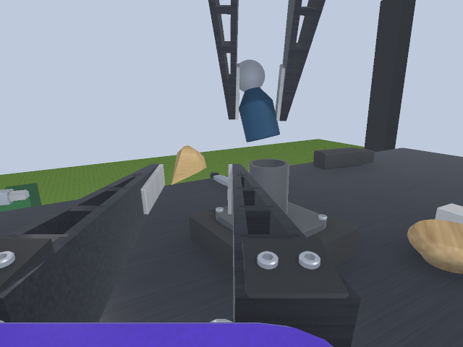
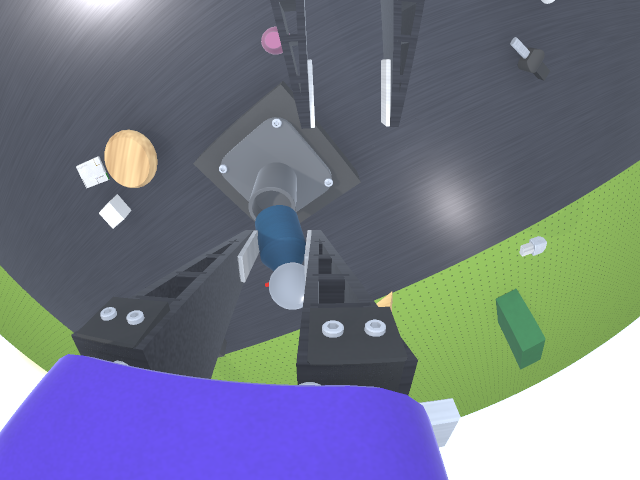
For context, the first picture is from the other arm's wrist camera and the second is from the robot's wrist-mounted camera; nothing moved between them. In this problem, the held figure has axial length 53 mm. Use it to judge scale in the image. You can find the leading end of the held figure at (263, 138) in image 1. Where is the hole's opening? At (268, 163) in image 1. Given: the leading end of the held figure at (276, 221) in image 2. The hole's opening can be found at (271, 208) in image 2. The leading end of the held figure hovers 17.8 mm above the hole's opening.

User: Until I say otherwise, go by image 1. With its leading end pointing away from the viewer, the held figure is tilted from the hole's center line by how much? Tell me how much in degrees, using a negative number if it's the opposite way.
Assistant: -10

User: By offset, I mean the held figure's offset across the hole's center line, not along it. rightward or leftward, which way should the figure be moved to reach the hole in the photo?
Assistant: rightward

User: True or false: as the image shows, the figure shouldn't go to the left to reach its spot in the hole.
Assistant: True

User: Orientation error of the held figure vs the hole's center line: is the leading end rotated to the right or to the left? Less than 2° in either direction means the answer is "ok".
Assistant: right

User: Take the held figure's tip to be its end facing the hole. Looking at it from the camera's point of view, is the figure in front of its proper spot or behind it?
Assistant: front

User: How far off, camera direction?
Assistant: 3.1 mm too close to the camera.
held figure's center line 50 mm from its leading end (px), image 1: (246, 65)
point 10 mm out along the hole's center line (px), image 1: (269, 149)
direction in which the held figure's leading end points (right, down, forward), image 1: [0.23, 0.97, 0.07]
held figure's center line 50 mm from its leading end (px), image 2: (296, 300)
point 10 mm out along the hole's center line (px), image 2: (270, 217)
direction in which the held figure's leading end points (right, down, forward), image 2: [-0.26, -0.72, 0.64]
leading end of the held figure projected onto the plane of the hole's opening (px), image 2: (278, 204)
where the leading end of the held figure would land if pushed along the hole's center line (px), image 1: (262, 164)
